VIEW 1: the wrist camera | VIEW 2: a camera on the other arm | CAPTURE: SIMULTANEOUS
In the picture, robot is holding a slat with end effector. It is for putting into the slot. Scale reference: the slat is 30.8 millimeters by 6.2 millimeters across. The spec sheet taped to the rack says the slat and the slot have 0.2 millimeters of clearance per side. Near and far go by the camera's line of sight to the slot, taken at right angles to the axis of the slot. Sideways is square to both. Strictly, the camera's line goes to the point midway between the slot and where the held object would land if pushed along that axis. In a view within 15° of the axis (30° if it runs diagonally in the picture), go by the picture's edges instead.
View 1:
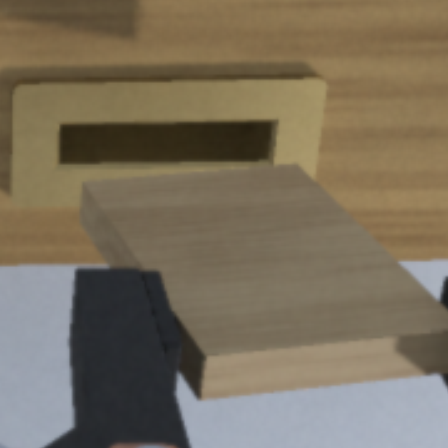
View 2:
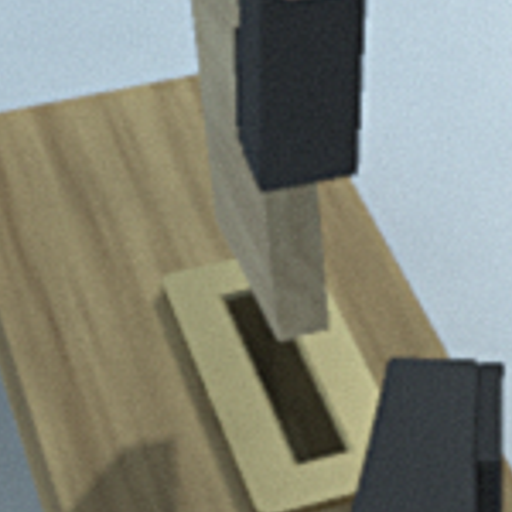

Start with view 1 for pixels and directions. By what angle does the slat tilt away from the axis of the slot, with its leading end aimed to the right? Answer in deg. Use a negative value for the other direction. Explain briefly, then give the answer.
Leading end at (188, 191)
30 mm back along its center line: (286, 309)
If it were straight, that would be at (234, 315)
The difference has a component of 51.0 px to the right
At about 8.71 px/mm, that's 51.0 / 8.71 = 5.9 mm
Its back end leans asin(5.9 / 30) = 11° that way, so its leading end points to the left
So: -11
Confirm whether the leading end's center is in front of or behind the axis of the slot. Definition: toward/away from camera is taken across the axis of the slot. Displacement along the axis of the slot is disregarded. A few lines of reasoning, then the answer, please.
View 1: leading end at (188, 191), slot at (164, 144)
View 2: leading end at (270, 273), slot at (283, 369)
Let g be the gap along the axis, d the offset away from view 1's camera, and s the offset to the right in view 1
s ≈ 0.7 mm
In view 1 it looks 7.1 mm out along the axis: 0.49 g + 0.87 d = 7.1
In view 2 it looks 11.9 mm out along the axis: 0.71 g + 0.44 d + 0.55 s = 11.9
Solving: g = 17.1 mm, d = -1.5 mm
So: In front
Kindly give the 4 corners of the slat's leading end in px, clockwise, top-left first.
(81, 180), (296, 162), (290, 202), (78, 221)
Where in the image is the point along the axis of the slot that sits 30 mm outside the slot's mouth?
(204, 250)
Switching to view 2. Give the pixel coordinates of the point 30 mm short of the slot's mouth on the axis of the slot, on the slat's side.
(280, 191)
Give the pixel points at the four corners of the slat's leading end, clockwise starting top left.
(215, 221), (262, 212), (330, 330), (279, 342)
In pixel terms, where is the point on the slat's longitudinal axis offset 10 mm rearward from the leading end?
(263, 202)
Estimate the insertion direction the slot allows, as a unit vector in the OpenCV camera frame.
[-0.04, 0.77, 0.64]
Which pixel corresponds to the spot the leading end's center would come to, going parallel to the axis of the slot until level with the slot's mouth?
(272, 371)
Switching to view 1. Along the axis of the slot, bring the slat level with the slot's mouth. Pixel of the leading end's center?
(166, 135)
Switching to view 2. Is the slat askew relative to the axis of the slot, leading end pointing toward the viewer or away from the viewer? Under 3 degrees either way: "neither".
Toward
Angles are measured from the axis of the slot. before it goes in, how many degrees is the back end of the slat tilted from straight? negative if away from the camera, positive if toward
-11°
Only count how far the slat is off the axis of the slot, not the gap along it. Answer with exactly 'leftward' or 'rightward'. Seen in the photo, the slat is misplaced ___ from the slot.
leftward
